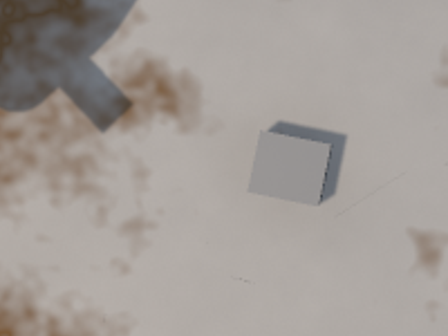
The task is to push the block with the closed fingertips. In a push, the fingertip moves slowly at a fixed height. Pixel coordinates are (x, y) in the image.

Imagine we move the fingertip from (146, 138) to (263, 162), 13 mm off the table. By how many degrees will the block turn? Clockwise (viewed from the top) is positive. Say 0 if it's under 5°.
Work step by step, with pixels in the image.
In the image, it goes mostly right.
The center of mass is at (291, 167).
The push's line passes through the center of mass.
Pushing right, through the center of mass, slides it with almost no turn.
Answer: 0
